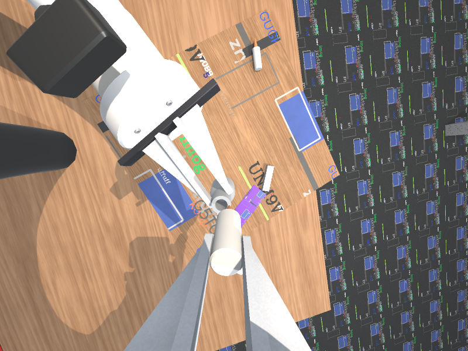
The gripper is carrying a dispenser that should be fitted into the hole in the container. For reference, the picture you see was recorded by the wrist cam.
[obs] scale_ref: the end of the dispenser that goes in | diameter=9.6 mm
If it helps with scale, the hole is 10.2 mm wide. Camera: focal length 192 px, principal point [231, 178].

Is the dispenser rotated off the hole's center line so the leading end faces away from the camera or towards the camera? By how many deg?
towards, 2°
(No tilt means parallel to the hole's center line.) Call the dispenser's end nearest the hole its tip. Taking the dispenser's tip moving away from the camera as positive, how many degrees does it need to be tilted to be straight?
2°
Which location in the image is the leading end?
[229, 206]
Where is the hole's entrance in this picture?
[221, 205]
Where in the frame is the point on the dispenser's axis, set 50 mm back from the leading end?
[227, 245]
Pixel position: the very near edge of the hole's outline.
[221, 199]
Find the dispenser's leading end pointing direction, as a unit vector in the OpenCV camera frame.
[0.02, -0.30, 0.95]
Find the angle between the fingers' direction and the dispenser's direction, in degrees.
0°
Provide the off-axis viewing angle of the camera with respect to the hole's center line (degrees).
23°
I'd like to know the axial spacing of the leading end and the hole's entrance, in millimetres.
0.2 mm
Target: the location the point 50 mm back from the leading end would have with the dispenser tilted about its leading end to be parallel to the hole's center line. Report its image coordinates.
[229, 242]
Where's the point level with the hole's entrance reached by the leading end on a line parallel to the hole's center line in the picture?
[229, 206]
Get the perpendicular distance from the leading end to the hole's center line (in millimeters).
6.6 mm
